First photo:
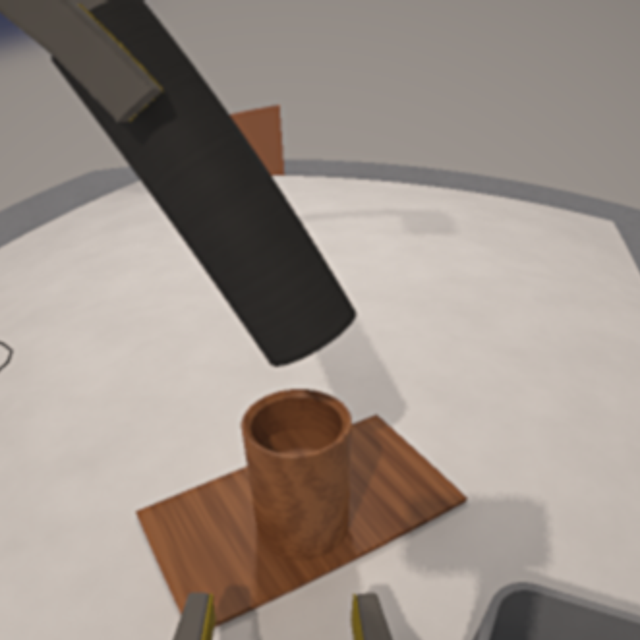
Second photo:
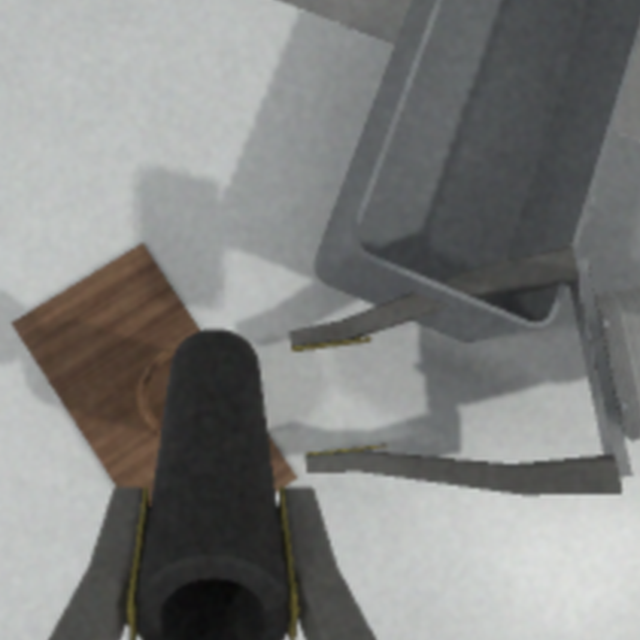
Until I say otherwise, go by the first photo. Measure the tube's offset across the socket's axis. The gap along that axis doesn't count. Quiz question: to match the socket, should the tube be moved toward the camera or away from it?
Away from it

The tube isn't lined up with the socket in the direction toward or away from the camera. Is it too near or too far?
Too near

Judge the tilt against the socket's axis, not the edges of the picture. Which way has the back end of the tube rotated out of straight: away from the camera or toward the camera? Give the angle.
Away from the camera, 11°

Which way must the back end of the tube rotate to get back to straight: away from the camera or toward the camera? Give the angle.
Toward the camera, 11°

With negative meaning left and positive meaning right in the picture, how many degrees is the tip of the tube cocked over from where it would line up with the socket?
28°

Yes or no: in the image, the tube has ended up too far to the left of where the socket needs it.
No
